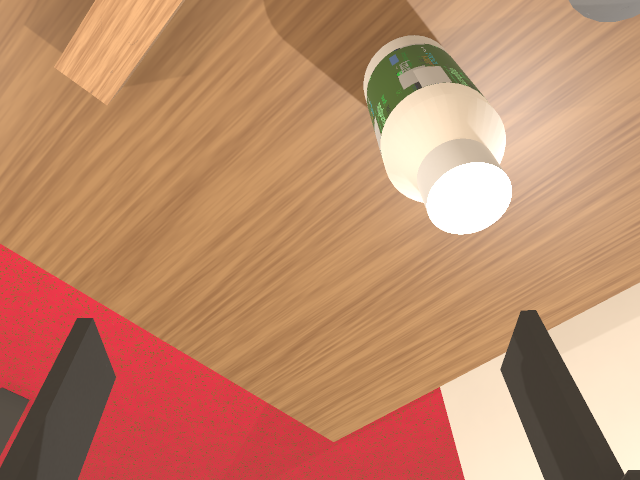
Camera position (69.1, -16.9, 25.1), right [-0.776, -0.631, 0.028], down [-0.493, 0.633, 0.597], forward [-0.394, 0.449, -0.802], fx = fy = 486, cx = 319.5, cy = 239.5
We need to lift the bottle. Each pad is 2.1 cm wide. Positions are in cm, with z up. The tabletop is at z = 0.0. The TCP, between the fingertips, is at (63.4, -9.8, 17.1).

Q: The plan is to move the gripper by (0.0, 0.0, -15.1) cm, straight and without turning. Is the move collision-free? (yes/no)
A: no
